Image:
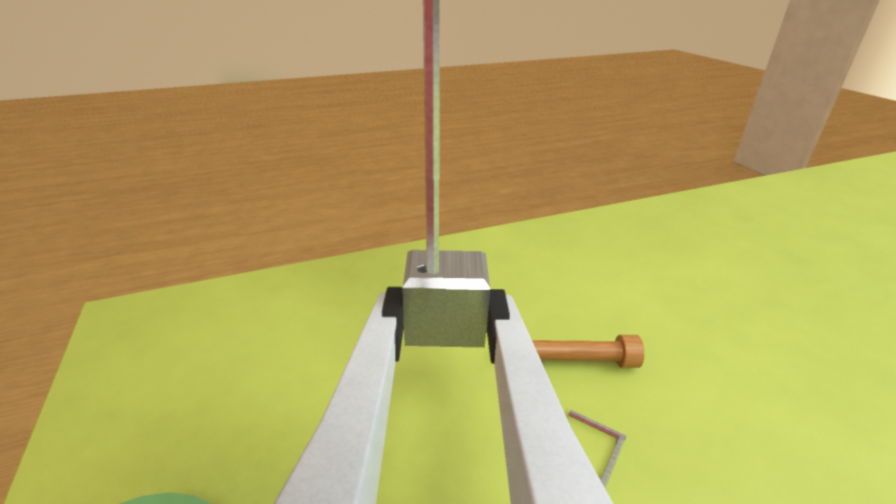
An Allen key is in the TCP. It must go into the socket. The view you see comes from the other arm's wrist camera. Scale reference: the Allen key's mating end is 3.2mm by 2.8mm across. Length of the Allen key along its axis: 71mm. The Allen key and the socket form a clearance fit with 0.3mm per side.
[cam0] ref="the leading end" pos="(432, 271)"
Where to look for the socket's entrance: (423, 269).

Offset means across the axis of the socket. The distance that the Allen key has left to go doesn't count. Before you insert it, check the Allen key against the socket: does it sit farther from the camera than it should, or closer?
Closer
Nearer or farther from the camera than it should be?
nearer
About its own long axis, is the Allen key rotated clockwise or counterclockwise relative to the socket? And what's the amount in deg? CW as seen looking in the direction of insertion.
Can't tell exactly from this view: probably between 4.0° counterclockwise and 39.0° counterclockwise. A closer look or another angle would help.
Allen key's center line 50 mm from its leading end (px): (431, 49)
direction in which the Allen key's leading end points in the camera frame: [-0.01, 0.85, 0.53]
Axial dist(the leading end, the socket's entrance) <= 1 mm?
no
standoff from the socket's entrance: 10.3 mm
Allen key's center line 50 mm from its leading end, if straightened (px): (435, 50)
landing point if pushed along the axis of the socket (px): (432, 304)
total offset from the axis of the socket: 16.2 mm
